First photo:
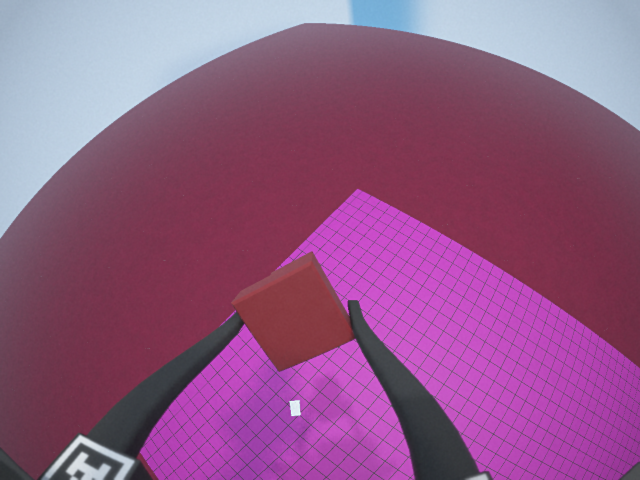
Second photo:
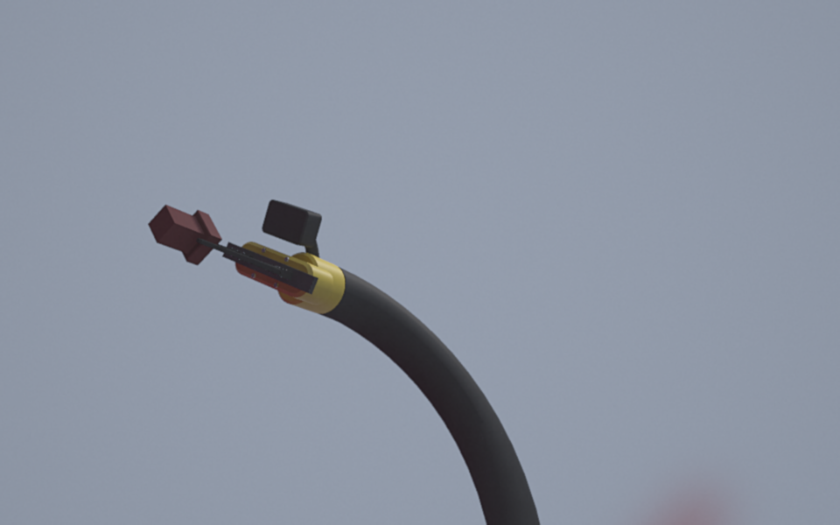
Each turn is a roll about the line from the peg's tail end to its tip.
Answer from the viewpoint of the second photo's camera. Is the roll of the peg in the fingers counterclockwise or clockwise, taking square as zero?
Clockwise

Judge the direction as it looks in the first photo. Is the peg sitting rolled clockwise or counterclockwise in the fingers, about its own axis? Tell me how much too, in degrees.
Counterclockwise, 29°
